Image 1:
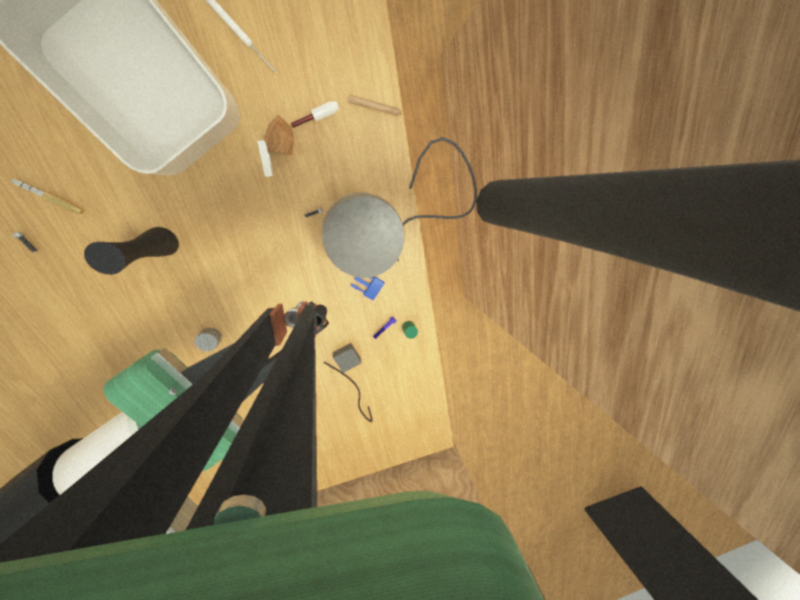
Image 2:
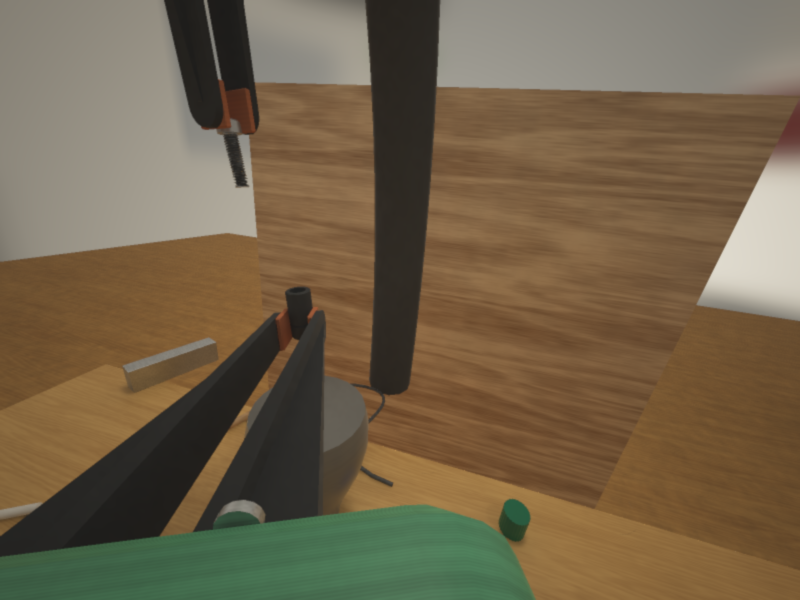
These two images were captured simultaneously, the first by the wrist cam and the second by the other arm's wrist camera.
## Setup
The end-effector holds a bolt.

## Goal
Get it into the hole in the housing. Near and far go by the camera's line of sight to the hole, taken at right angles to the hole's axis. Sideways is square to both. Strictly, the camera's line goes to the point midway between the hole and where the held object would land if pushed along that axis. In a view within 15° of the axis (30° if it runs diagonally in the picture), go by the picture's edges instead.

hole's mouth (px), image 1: (316, 320)
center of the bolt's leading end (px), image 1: (303, 305)
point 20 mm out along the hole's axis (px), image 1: (312, 331)
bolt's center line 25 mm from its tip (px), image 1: (293, 318)
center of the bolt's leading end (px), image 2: (242, 187)
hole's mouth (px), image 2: (297, 290)
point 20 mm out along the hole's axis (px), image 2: (291, 246)
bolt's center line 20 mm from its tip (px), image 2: (230, 135)
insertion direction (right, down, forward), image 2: [0.01, 0.93, 0.37]
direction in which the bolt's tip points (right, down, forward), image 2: [0.05, 0.93, 0.35]
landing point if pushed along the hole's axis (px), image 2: (261, 282)
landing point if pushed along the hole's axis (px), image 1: (314, 287)
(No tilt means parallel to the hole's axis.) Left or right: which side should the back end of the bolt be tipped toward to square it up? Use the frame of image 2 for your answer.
Right
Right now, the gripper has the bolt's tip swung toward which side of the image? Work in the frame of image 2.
Right
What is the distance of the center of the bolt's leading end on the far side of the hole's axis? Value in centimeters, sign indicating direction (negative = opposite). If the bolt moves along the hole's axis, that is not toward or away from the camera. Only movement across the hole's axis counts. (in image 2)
1.94
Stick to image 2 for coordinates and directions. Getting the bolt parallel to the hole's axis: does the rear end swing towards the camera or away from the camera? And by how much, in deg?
towards, 2°
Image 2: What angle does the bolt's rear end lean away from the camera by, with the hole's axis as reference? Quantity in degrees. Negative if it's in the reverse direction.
2
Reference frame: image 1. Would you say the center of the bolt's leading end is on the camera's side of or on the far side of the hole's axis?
camera's side
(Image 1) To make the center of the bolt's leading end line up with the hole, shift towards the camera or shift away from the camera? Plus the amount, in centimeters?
away, 2.21 cm
